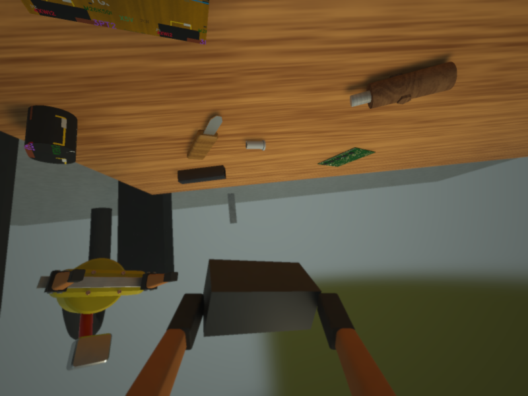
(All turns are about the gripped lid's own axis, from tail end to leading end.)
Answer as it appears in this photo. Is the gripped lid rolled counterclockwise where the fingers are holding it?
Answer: No
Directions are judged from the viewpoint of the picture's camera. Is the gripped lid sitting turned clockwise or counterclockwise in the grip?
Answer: Clockwise
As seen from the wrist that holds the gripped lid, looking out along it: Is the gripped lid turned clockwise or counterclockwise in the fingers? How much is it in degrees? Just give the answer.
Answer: 12° clockwise
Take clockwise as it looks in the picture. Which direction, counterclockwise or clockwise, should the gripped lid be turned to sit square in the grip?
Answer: Counterclockwise
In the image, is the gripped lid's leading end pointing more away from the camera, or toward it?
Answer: Away
